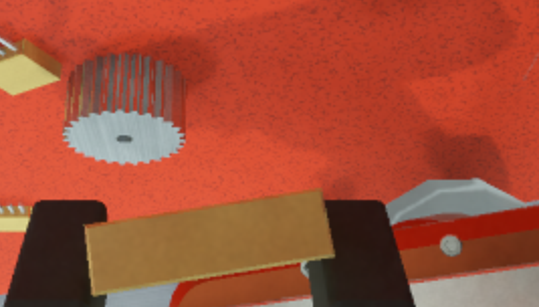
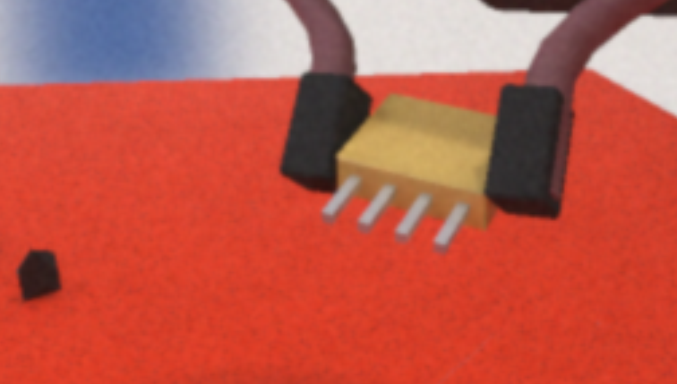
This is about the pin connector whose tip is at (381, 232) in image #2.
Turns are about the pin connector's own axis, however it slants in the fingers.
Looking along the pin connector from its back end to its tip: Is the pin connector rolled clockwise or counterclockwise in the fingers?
counterclockwise

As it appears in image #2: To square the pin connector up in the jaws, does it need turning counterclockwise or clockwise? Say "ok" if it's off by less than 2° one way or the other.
counterclockwise
